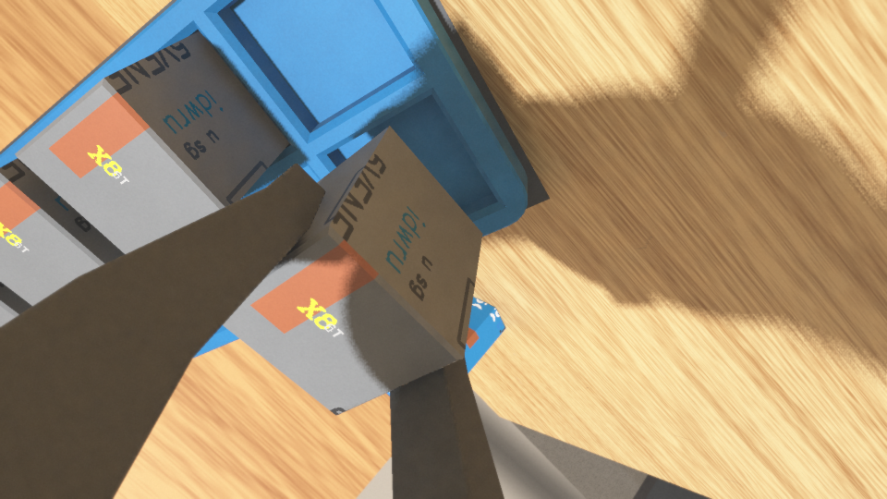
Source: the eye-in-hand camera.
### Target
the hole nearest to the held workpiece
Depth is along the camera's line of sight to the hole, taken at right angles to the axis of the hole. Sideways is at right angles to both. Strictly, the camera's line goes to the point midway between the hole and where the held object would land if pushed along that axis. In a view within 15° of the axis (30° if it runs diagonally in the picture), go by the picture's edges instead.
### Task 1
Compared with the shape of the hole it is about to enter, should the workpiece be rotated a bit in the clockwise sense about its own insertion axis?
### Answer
Yes
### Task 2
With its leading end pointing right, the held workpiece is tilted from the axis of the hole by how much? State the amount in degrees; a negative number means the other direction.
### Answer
+1
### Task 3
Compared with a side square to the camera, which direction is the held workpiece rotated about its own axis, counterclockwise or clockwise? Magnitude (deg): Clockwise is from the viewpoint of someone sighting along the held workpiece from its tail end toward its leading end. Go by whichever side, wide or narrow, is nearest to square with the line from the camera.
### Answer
clockwise, 27°
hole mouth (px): (411, 181)
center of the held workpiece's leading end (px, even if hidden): (386, 216)
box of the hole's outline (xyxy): [324, 96, 497, 249]
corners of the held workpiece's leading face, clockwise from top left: (297, 201), (390, 129), (478, 231), (384, 286)
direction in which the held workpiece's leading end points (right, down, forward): [0.14, -0.57, 0.81]
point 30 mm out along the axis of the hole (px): (391, 235)
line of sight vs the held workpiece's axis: 35°
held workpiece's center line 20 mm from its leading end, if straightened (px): (369, 258)
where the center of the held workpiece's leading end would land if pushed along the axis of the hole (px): (401, 179)
